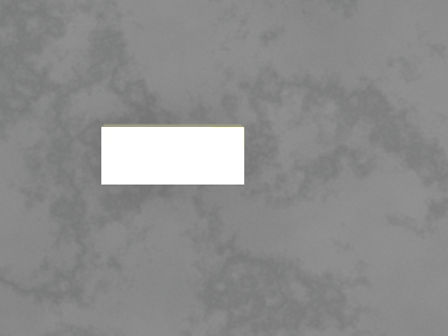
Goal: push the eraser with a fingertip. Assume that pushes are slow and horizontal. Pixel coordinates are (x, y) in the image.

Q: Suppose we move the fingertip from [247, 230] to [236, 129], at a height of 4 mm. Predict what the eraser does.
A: It slides, and turns counterclockwise by about 40° (seen from above).
